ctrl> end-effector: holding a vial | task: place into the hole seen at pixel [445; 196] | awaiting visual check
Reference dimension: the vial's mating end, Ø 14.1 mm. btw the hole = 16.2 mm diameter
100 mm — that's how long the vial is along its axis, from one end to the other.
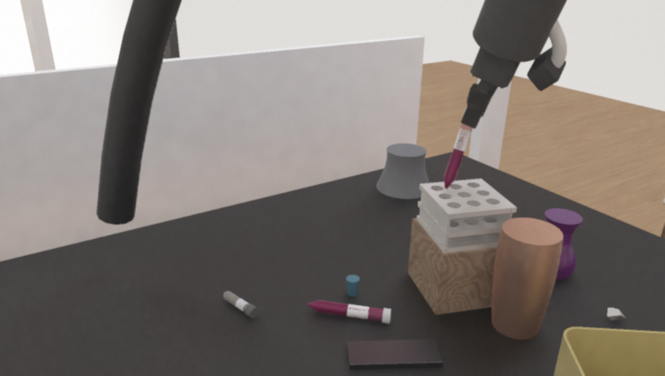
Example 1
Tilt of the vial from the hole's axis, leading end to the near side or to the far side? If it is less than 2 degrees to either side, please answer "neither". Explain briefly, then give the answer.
If it were straight, the vial would be seen about 67° from end-on
It's seen about 88° from end-on
Its top leans 88 - 67 = 21° to the far side, so its leading end points to the near side
=> Near side
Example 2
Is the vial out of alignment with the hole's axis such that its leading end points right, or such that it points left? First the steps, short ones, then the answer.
Leading end at (445, 188)
50 mm back along its center line: (459, 149)
If it were straight, that would be at (449, 150)
The difference has a component of 9.2 px right
At about 0.86 px/mm, that's 9.2 / 0.86 = 10.7 mm
Its top leans asin(10.7 / 50) = 12° that way, so its leading end points left
=> Left
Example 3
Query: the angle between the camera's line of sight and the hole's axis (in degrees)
66 degrees
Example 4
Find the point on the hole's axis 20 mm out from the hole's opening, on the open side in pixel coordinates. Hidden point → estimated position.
(447, 181)
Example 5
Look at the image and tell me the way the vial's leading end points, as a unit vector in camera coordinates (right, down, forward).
[-0.30, 0.95, 0.10]
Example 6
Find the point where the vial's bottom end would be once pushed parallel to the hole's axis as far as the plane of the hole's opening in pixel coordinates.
(445, 193)
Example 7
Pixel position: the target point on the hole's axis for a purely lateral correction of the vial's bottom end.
(445, 192)
